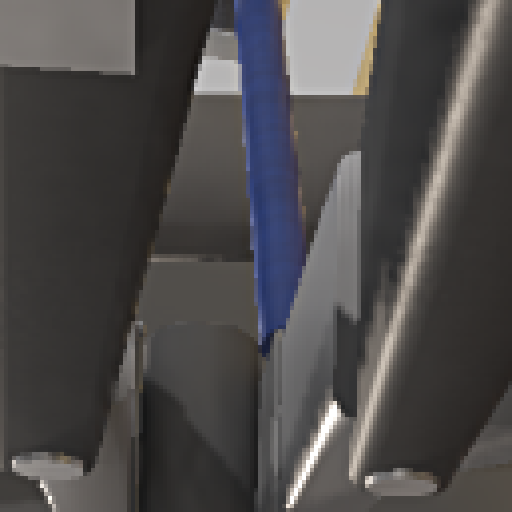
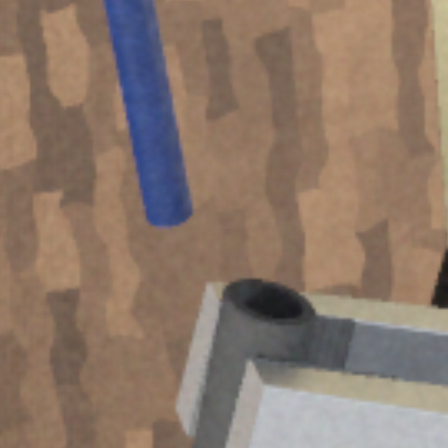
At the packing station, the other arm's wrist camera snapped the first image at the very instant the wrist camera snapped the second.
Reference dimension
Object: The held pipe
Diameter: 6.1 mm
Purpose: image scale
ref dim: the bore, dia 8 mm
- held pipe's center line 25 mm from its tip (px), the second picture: (134, 29)
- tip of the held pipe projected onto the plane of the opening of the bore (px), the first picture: (287, 394)

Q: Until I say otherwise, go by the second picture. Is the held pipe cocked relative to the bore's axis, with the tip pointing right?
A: yes
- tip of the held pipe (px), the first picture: (288, 347)
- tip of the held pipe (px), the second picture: (169, 213)
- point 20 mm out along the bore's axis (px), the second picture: (301, 142)
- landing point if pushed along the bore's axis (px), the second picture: (162, 254)
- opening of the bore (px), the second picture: (270, 301)

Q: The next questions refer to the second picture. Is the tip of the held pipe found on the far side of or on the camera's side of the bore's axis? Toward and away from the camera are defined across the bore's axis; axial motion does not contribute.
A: far side

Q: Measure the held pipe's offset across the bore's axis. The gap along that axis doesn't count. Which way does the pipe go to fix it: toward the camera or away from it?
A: Toward the camera, 5 mm.

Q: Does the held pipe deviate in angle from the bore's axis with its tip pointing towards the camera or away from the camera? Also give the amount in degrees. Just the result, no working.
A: away, 10 degrees

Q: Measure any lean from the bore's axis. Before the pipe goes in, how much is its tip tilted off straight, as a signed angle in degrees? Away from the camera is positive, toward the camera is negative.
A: +10°

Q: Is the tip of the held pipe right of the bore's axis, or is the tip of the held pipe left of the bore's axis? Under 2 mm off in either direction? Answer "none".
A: left
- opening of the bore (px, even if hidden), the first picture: (202, 345)
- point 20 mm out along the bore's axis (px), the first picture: (208, 160)

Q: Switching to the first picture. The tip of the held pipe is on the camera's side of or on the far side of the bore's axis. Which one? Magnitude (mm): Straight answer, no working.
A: far side, 12 mm
